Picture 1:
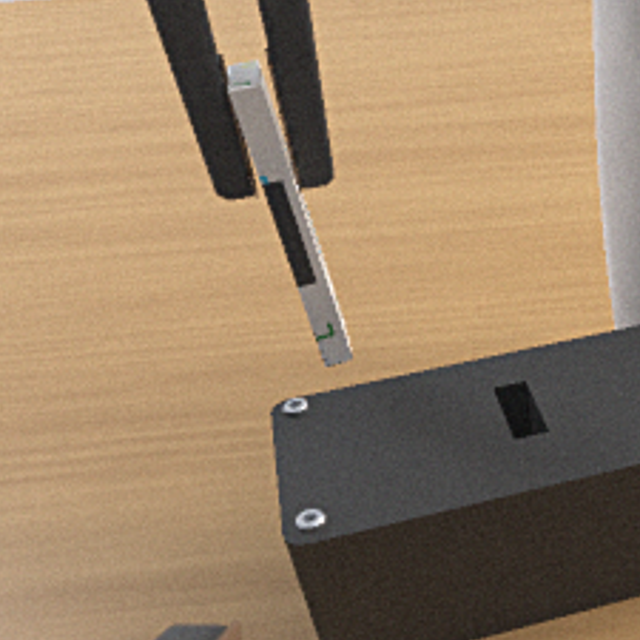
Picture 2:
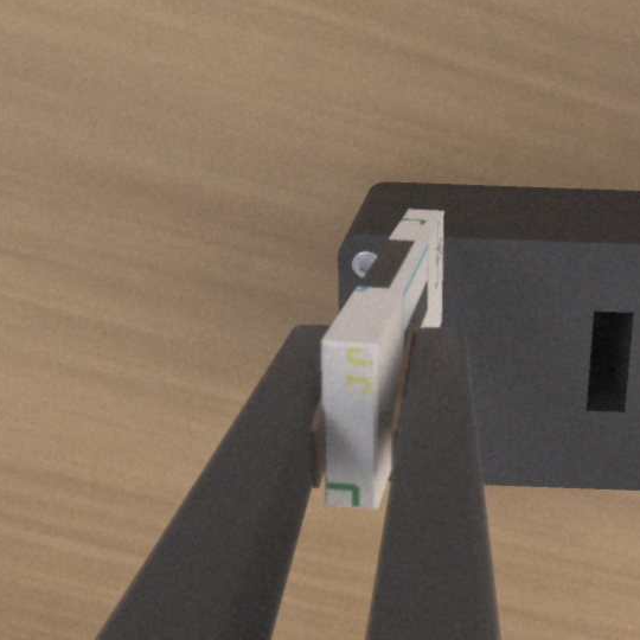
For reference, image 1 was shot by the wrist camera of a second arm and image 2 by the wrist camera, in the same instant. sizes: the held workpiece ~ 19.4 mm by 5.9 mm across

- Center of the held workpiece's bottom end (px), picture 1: (335, 344)
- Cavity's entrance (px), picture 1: (520, 409)
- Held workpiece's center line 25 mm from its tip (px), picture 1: (298, 236)
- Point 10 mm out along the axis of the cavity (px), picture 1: (514, 369)
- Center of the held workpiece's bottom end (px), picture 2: (425, 264)
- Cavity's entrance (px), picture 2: (609, 362)
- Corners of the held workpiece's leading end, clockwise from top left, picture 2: (408, 208), (443, 210), (441, 319), (407, 317)
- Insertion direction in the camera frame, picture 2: [0.02, -0.30, 0.96]
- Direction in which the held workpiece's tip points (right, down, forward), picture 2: [0.08, -0.24, 0.97]
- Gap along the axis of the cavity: 11.4 mm
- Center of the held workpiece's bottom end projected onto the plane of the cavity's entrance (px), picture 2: (430, 242)
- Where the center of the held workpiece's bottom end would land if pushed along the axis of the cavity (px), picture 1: (347, 389)
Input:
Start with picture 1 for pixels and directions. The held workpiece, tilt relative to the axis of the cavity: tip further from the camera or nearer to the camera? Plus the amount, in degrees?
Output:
3 degrees nearer
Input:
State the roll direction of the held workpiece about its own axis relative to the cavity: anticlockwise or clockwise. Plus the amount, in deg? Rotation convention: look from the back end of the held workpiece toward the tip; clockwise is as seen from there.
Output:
0 degrees
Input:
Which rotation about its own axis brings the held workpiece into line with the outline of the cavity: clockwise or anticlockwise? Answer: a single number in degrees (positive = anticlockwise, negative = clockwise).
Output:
0
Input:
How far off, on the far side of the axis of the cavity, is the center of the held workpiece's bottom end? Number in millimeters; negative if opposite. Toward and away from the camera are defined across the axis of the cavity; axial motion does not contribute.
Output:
20.9
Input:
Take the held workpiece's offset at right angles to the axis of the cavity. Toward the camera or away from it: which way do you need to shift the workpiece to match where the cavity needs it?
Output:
Toward
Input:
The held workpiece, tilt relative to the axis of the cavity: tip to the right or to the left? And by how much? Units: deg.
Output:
4 degrees right
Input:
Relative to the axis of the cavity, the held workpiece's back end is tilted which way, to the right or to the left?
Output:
Left
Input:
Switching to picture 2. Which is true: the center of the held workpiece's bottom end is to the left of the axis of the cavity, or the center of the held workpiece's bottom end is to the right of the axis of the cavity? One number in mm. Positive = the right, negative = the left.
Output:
-31.6
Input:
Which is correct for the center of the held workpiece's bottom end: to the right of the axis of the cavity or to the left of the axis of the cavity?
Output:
Left
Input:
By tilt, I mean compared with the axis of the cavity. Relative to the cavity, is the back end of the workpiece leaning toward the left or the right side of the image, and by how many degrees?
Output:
Toward the left side, 3 degrees
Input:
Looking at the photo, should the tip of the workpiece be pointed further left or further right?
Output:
It should be pointed further left.
